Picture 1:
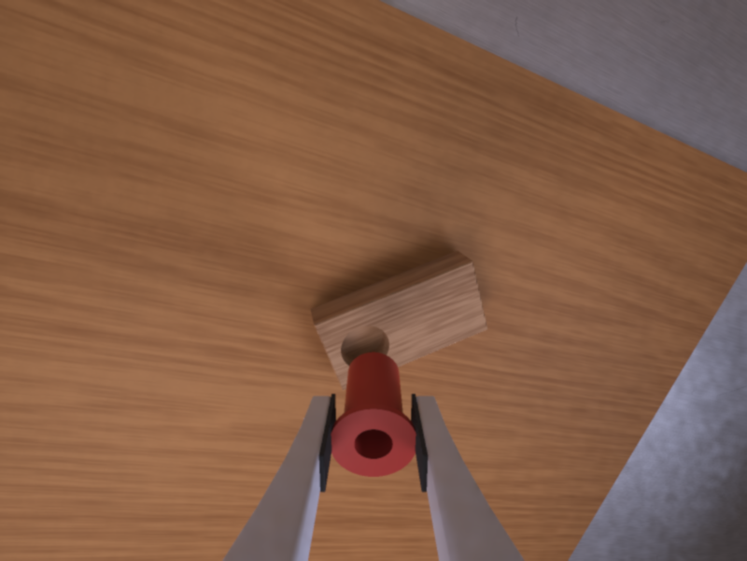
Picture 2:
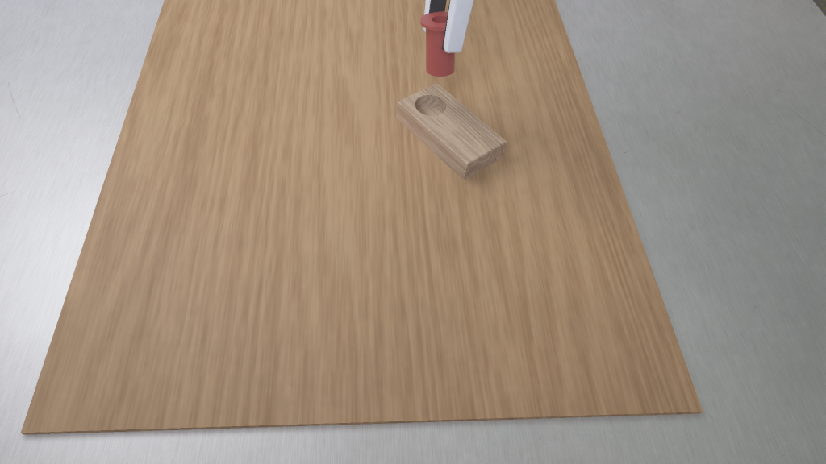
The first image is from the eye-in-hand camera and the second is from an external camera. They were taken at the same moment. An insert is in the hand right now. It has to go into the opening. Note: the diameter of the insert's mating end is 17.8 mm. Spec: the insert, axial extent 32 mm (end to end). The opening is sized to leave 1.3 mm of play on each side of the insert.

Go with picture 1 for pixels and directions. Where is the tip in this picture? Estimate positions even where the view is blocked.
(373, 374)
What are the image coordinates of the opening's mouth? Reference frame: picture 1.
(365, 348)
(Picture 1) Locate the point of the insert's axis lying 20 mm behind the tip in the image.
(373, 414)
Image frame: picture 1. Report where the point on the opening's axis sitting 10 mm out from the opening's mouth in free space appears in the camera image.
(371, 361)
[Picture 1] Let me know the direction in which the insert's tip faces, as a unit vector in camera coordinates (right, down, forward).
[0.00, -0.38, 0.92]
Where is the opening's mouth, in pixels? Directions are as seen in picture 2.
(430, 105)
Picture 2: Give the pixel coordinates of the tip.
(440, 70)
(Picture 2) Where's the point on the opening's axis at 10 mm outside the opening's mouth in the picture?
(432, 93)
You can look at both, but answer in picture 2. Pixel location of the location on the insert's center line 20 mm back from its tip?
(440, 39)
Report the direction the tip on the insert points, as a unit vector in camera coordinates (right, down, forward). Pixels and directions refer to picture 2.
[0.02, 0.75, 0.66]
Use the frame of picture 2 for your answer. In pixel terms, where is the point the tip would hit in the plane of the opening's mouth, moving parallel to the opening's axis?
(435, 101)
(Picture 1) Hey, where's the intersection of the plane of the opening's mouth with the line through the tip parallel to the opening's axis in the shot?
(358, 338)
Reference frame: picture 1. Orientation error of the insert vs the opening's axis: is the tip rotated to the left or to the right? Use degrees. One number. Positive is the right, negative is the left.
13
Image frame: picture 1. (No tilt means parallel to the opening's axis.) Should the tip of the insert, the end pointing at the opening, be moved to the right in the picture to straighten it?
No
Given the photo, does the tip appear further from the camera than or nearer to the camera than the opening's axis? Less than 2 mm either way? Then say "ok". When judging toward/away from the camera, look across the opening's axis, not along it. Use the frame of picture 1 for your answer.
Nearer
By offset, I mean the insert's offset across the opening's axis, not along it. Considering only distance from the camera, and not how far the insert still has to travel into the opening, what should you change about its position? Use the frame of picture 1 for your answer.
Move it farther from the camera
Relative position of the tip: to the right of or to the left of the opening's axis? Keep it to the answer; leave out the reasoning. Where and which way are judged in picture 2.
Right
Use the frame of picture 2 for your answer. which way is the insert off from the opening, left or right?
right
